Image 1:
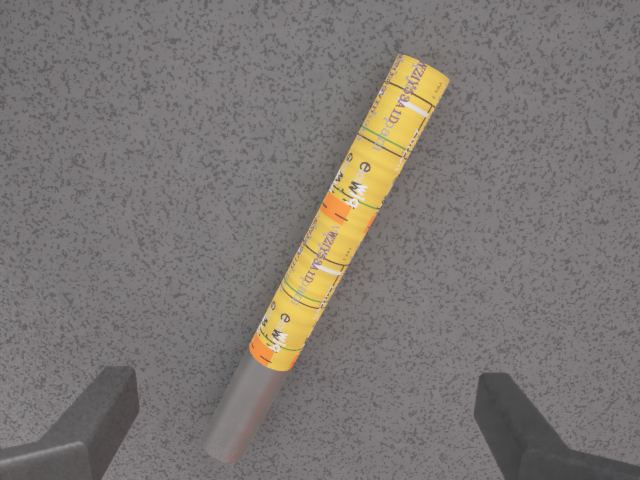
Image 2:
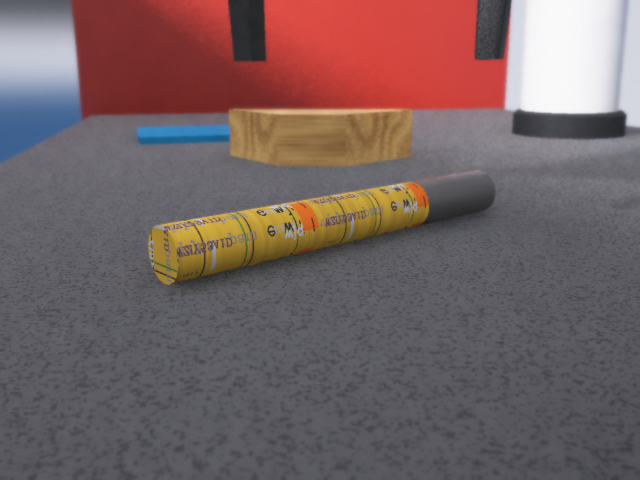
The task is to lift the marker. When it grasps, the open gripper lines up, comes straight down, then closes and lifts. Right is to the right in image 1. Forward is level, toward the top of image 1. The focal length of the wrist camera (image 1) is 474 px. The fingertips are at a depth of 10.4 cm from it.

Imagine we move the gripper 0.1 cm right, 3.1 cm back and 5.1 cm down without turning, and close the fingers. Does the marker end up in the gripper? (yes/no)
yes

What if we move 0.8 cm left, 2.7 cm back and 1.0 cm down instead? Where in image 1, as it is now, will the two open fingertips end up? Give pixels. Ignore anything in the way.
(134, 456) and (423, 460)

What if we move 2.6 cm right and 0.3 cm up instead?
(255, 398) and (600, 404)

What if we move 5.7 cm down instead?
(198, 287) and (420, 292)

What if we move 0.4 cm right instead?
(154, 391) and (492, 396)
